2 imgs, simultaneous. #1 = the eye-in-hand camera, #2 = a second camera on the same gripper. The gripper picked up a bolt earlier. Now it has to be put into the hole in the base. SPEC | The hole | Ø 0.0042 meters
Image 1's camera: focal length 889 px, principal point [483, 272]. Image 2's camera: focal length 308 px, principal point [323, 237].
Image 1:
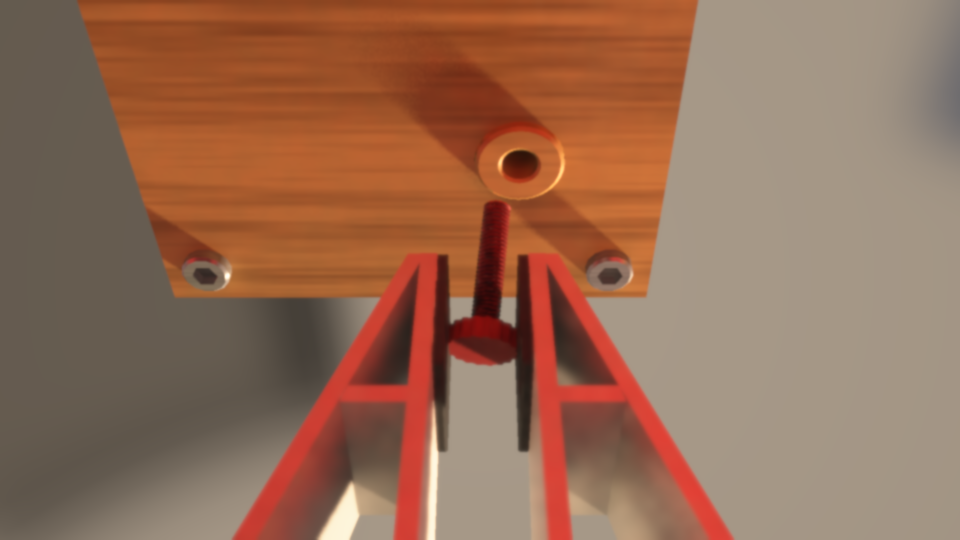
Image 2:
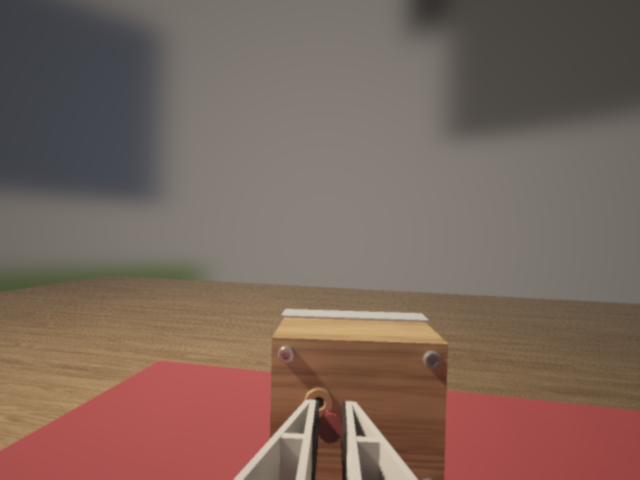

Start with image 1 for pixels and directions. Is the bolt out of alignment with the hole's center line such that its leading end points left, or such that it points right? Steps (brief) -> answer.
Leading end at [497, 207]
10 mm back along its center line: [488, 289]
If it were straight, that would be at [498, 270]
The difference has a component of 11.0 px left
At about 9.9 px/mm, that's 11.0 / 9.9 = 1.1 mm
Its rear end leans asin(1.1 / 10) = 6° that way, so its leading end points right
So: Right

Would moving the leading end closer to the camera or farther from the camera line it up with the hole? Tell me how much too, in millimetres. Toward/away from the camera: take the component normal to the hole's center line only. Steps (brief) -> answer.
Image 1: leading end at [497, 207], hole at [519, 166]
Image 2: leading end at [325, 414], hole at [318, 403]
Let g be the gap along the axis, d the offset away from image 1's camera, and s the offset to the right in image 1
s ≈ -2.7 mm
In image 1 it looks 4.2 mm out along the axis: 0.59 g + 0.81 d + 0.02 s = 4.2
In image 2 it looks 2.9 mm out along the axis: 0.48 g - 0.87 d + 0.1 s = 2.9
Solving: g = 6.9 mm, d = 0.2 mm
So: Closer, 0.2 mm

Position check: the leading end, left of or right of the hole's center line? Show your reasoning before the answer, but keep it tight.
Leading end at [497, 207], hole at [519, 166]
Gap along the axis ≈ 7.0 mm
Pushed straight in, it lands at [496, 168]
Its miss has a component of 23.4 px left
Scale that way ≈ 8.82 px/mm
Offset = 23.4 / 8.82 = 2.7 mm
So: Left

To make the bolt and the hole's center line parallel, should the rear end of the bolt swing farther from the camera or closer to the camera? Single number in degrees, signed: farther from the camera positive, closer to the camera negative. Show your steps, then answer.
If it were straight, the bolt would be seen about 39° from end-on
It's seen about 57° from end-on
Its rear end leans 57 - 39 = 18° farther from the camera, so its leading end points closer to the camera
So: -18
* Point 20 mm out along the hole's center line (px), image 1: [526, 288]
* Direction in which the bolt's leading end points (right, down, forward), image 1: [0.10, -0.88, 0.47]
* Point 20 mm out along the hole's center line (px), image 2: [315, 441]
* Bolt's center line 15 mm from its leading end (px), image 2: [329, 426]
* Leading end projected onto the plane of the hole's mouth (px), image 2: [326, 402]

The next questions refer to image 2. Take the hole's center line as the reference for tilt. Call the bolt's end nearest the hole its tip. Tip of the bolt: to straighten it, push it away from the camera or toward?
Toward

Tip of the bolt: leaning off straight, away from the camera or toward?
Away
